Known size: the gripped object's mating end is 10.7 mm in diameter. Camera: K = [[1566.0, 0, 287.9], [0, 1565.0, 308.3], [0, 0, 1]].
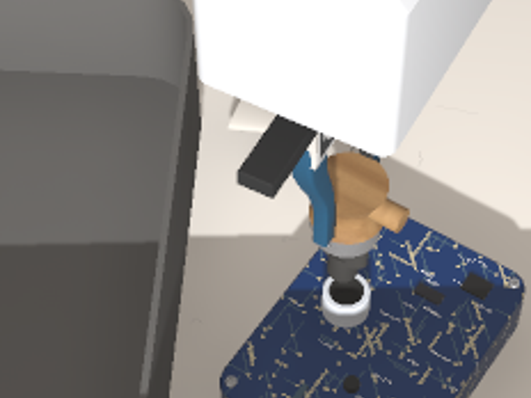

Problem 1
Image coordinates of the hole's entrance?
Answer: [346, 290]
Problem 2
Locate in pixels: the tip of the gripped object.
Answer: [342, 270]
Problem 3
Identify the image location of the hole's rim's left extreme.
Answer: [329, 289]
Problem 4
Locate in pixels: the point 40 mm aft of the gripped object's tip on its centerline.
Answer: [348, 201]
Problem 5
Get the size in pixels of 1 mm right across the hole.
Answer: 2.8
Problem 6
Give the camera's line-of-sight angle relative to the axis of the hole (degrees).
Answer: 34°
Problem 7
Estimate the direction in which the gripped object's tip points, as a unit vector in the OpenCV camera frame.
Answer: [-0.02, 0.53, 0.85]
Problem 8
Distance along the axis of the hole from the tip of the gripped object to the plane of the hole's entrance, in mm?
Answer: 11.6 mm
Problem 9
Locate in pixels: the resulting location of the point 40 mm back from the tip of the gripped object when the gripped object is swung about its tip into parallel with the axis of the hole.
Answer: [345, 200]
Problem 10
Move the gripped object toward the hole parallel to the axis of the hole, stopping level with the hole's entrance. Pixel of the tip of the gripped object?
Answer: [341, 288]
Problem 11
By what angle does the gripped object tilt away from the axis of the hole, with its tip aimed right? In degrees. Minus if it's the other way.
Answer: -1
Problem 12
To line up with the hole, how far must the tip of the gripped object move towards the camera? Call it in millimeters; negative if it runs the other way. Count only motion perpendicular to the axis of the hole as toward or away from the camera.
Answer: 0.7
